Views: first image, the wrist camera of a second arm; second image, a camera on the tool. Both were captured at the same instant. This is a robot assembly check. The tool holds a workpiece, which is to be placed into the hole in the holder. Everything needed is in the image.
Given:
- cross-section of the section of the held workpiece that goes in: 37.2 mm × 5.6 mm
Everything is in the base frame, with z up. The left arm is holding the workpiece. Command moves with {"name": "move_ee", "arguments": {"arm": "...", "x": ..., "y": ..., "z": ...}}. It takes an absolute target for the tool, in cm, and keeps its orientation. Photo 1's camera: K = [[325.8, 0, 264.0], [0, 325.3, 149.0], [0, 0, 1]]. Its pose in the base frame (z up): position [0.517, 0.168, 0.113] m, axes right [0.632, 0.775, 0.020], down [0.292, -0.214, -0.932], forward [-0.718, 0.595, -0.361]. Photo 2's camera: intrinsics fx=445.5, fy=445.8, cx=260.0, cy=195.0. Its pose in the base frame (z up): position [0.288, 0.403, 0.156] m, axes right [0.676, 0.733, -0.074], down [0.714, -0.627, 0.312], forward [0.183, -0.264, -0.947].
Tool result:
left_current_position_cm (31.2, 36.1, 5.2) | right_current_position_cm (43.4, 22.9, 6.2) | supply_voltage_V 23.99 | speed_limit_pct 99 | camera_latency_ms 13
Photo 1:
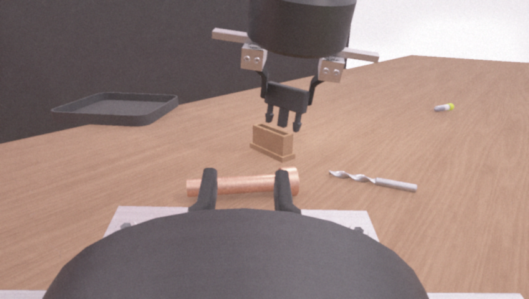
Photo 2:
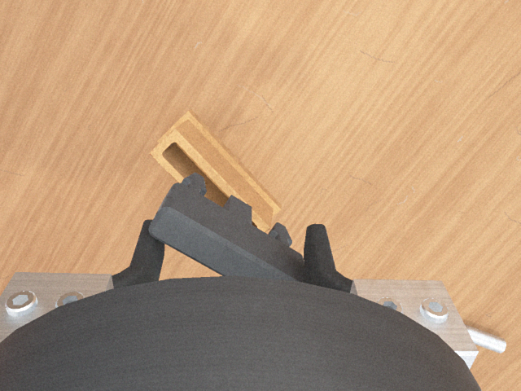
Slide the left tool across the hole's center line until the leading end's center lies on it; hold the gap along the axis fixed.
{"name": "move_ee", "arguments": {"arm": "left", "x": 30.3, "y": 35.7, "z": 5.2}}
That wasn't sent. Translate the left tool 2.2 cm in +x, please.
{"name": "move_ee", "arguments": {"arm": "left", "x": 33.4, "y": 36.1, "z": 5.2}}
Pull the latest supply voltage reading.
23.99 V
